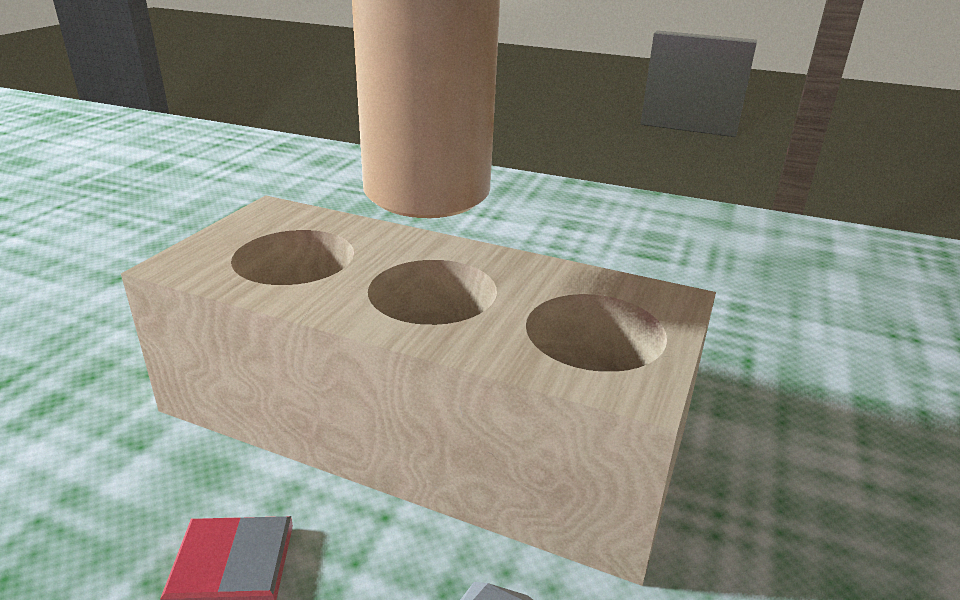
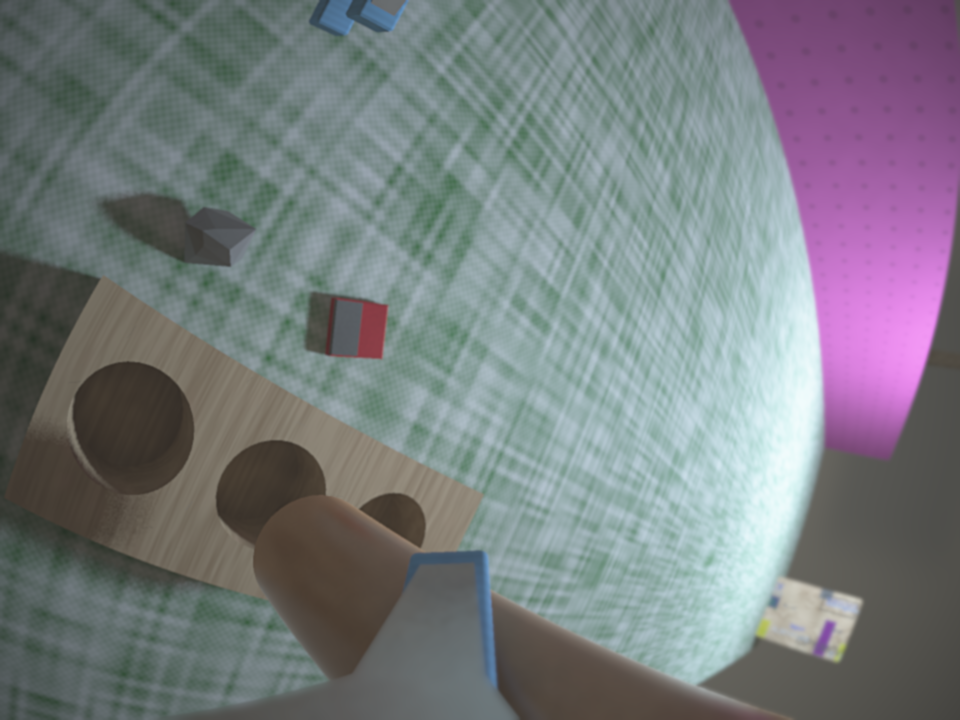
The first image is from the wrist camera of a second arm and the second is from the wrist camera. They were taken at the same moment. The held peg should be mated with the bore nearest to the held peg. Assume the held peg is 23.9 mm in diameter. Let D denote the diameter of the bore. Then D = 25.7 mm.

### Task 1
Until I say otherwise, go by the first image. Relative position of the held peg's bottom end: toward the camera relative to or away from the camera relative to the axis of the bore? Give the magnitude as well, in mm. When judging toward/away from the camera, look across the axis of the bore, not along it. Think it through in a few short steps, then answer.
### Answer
The first image: tip at (427, 192), bore at (432, 289)
The second image: tip at (312, 553), bore at (273, 497)
Let g be the gap along the axis, d the offset away from the first image's camera, and s the offset to the right in the first image
s ≈ -0.8 mm
In the first image it looks 18.5 mm out along the axis: 0.86 g + 0.5 d = 18.5
In the second image it looks -1.8 mm across the axis (right is positive): -0.63 d - 0.78 s = -1.8
Solving: g = 19.3 mm, d = 3.8 mm
Final answer: away, 3.8 mm
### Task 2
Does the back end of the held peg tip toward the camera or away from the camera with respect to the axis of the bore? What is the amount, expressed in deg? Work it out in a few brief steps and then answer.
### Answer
If it were straight, the held peg would be seen about 68° from end-on
It's seen about 64° from end-on
Its back end leans 68 - 64 = 4° toward the camera, so its tip points away from the camera
Final answer: toward, 4 deg
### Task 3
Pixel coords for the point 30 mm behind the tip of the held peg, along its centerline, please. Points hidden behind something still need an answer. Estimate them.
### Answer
(426, 27)
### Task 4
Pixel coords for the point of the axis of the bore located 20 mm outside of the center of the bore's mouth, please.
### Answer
(431, 196)
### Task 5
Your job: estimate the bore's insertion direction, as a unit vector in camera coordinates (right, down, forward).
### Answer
[-0.03, 0.86, 0.52]
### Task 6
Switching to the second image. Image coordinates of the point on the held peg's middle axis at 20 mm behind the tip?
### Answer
(365, 603)
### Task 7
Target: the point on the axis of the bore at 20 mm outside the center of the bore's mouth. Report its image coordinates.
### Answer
(309, 537)
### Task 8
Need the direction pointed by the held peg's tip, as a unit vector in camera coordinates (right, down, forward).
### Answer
[-0.66, -0.06, 0.75]
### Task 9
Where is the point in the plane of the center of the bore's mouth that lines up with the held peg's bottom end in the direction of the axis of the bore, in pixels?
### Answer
(276, 513)
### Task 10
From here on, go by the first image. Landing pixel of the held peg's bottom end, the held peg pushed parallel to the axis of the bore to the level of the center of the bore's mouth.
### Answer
(428, 280)
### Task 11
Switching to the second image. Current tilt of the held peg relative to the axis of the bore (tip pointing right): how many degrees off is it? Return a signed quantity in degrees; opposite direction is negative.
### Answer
0
